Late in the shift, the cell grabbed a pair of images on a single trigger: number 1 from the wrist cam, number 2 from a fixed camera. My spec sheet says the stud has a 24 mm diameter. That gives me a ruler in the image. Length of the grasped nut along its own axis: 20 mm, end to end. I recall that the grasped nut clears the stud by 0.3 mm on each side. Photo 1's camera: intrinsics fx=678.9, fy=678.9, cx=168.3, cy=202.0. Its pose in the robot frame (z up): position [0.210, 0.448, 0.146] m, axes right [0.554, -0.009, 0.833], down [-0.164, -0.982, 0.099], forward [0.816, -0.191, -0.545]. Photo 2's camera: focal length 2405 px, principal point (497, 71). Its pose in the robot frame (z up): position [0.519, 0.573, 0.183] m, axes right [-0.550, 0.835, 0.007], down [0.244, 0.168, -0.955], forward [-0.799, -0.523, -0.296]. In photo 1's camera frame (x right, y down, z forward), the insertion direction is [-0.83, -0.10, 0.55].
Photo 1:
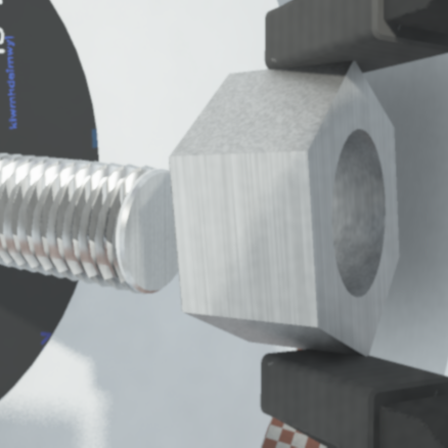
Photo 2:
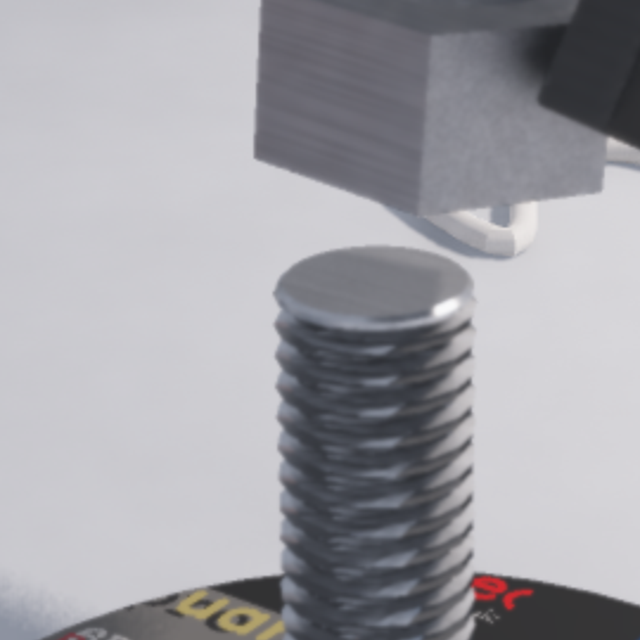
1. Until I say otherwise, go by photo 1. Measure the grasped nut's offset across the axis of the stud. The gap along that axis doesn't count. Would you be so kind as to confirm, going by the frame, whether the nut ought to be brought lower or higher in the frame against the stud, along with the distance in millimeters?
Lower, 5.3 mm
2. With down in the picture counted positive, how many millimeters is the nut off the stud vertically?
-5.3 mm
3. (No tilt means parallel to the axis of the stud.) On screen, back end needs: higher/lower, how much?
Lower, 5°
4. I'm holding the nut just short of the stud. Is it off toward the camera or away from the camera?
It's off toward the camera.
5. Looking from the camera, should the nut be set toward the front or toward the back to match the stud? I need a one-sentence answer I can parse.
It should be set toward the back.
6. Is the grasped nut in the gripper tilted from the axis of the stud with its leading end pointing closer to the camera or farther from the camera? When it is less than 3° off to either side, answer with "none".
none
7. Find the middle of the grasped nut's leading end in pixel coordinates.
(237, 211)
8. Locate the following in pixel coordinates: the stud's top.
(160, 231)
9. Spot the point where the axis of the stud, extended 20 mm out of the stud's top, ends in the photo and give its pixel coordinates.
(259, 246)
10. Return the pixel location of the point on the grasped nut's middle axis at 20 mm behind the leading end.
(358, 213)
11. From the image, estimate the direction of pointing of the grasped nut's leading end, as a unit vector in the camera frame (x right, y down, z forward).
[-0.83, -0.01, 0.55]
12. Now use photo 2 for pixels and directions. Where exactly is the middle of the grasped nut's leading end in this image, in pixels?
(435, 139)
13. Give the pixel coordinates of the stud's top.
(375, 279)
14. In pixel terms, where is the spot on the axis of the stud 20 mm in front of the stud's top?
(373, 116)
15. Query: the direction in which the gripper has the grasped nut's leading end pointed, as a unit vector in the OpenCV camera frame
[-0.08, 0.93, 0.35]
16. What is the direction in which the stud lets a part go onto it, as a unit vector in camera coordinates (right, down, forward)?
[-0.01, 0.96, 0.30]
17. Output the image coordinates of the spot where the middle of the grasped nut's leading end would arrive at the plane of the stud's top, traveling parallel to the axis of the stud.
(435, 282)
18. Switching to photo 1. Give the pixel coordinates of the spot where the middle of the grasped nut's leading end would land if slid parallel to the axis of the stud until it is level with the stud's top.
(149, 200)
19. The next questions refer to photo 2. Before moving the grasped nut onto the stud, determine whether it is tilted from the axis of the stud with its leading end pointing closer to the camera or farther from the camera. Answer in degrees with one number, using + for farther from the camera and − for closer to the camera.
4
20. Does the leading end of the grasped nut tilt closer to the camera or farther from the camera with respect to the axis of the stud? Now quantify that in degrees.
farther, 4°
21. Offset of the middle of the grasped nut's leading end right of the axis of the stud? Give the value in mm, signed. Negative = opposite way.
7.0
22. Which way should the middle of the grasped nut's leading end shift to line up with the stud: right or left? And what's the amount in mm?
left, 7.0 mm
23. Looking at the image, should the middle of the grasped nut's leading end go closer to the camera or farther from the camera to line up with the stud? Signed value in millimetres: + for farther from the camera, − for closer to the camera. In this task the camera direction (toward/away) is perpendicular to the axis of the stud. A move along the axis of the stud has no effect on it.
1.0
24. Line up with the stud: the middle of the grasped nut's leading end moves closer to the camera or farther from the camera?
farther
